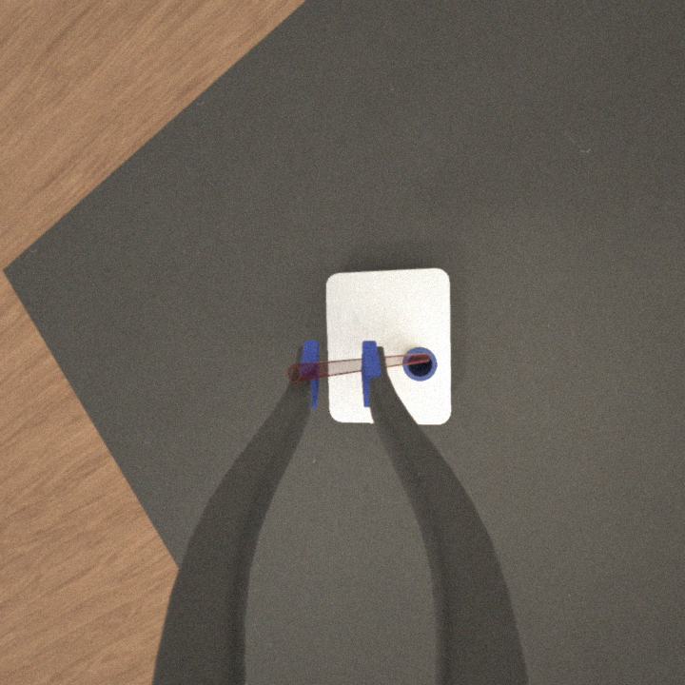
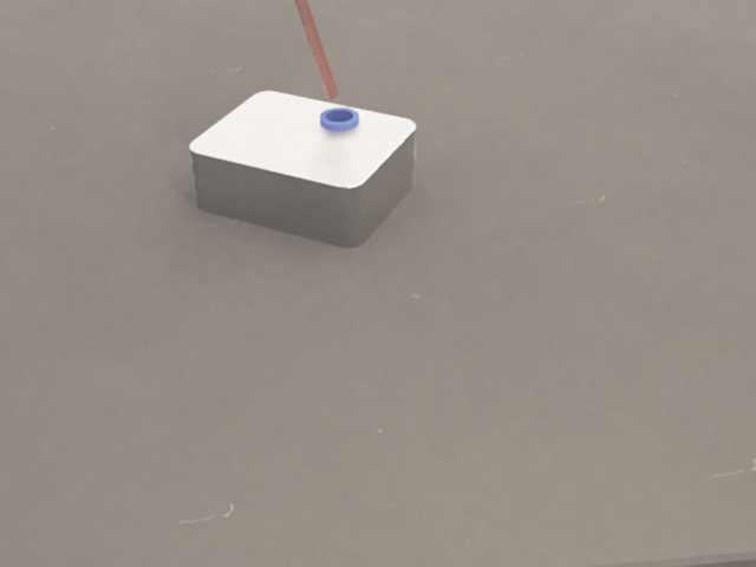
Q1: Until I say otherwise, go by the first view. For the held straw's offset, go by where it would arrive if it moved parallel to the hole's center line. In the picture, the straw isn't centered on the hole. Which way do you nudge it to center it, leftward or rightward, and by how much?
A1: Leftward, 4 mm
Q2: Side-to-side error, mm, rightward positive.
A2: 4 mm
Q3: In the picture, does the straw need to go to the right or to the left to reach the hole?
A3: It needs to go to the left.
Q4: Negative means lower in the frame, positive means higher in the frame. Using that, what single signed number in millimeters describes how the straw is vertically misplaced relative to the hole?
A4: +6 mm
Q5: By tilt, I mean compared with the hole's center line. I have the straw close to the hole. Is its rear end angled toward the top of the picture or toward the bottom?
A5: Top
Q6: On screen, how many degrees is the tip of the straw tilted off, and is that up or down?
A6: 3°, down
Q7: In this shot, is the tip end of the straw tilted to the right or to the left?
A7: It's tilted to the right.
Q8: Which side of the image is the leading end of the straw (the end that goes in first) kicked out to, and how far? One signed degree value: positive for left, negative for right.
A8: -21°
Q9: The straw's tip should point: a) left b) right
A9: a
